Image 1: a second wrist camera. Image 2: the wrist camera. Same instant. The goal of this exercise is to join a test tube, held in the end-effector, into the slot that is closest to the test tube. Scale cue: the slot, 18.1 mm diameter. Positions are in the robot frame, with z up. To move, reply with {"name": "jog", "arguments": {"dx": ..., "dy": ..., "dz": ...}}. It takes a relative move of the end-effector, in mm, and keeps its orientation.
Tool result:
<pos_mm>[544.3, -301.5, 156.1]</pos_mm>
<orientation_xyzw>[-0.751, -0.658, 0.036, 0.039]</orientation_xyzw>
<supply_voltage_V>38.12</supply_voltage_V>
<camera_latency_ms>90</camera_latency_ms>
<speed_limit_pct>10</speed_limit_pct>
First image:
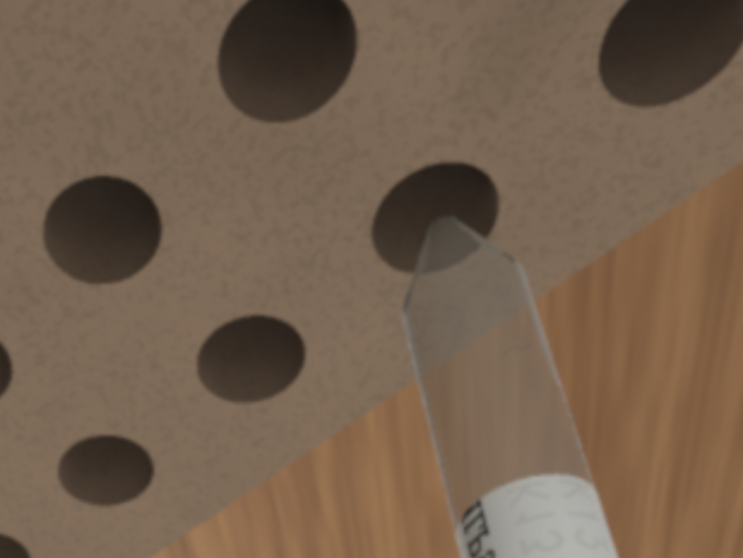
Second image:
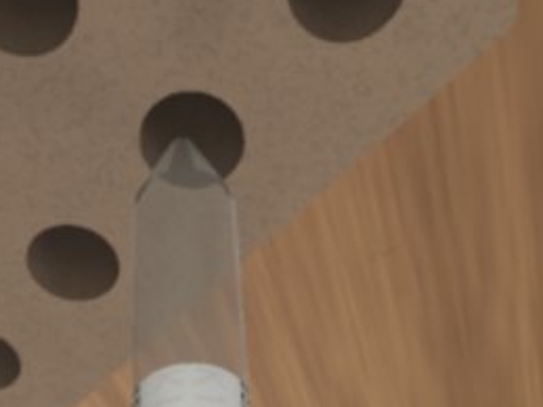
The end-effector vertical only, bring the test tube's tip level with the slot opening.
{"name": "jog", "arguments": {"dx": 0.0, "dy": 0.0, "dz": -8.3}}
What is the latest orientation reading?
[-0.751, -0.658, 0.036, 0.039]
